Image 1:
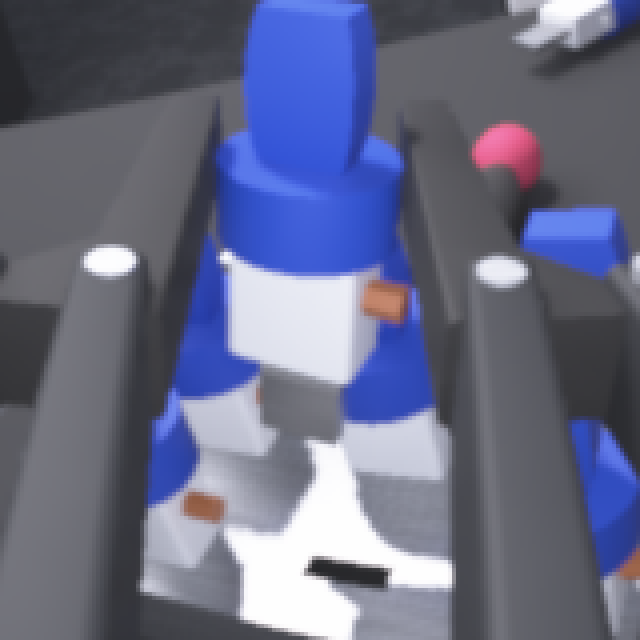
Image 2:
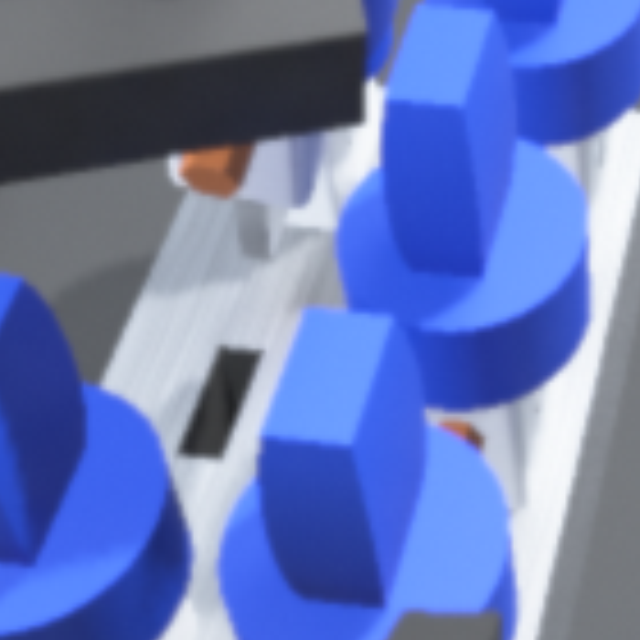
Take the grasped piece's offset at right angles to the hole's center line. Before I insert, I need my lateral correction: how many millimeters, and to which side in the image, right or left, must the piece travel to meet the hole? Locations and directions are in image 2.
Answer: 10.3 mm, left
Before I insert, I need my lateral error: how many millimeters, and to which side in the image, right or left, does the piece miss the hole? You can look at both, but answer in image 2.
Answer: 10.3 mm, right
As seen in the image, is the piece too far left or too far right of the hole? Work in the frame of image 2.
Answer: Too far right
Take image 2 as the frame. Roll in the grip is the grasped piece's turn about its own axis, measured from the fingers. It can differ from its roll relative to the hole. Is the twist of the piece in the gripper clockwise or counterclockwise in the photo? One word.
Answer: clockwise
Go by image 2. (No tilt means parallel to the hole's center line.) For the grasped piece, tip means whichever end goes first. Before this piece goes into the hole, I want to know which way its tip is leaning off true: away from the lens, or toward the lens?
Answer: Away from the lens
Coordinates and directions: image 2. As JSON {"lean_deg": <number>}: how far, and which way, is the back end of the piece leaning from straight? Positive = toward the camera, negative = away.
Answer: {"lean_deg": 15}
